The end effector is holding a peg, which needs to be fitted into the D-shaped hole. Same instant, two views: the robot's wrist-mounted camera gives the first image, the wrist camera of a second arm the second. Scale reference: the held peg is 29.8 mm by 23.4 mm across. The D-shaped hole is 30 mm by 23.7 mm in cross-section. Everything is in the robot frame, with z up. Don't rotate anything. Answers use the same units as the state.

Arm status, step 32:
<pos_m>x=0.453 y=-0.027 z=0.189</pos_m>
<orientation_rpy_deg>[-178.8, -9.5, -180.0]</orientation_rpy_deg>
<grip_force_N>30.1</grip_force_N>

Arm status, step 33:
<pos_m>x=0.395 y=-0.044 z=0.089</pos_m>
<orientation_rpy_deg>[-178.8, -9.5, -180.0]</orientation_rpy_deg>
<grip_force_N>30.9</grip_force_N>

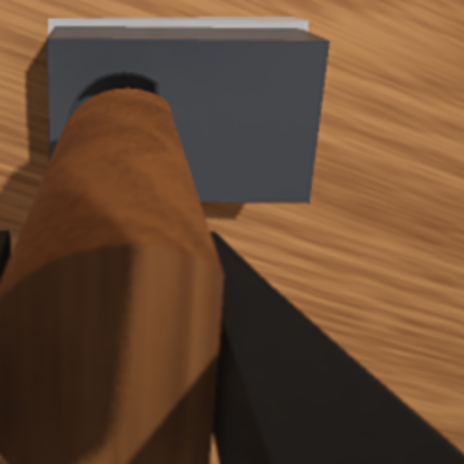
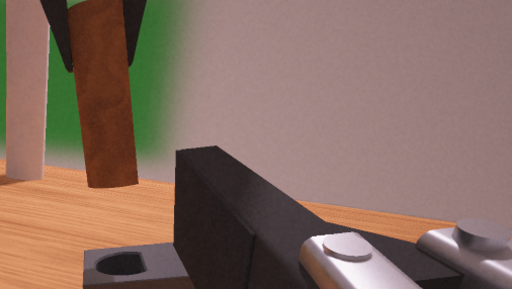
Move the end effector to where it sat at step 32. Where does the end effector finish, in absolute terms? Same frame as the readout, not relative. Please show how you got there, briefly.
Now at x=0.395 y=-0.044 z=0.089
Move by x=0.058 y=0.017 z=0.100
x: 0.395 + 0.058 = 0.453
y: -0.044 + 0.017 = -0.027
z: 0.089 + 0.100 = 0.189
Answer: x=0.453 y=-0.027 z=0.189
